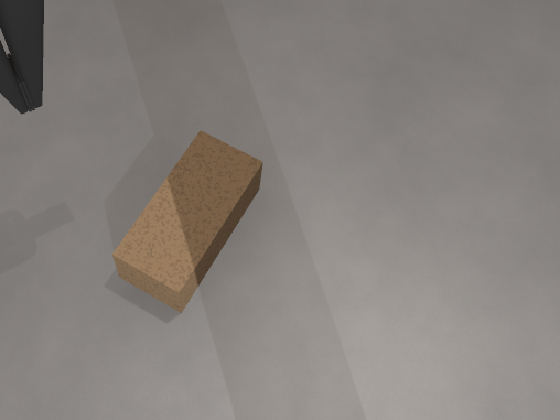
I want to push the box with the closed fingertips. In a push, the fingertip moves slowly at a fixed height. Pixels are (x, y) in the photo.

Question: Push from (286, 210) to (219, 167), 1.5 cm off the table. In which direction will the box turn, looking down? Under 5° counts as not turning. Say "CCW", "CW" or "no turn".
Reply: CCW

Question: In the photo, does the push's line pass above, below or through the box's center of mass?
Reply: Above it

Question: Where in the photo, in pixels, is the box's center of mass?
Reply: (191, 219)

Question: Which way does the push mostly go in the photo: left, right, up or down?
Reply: left
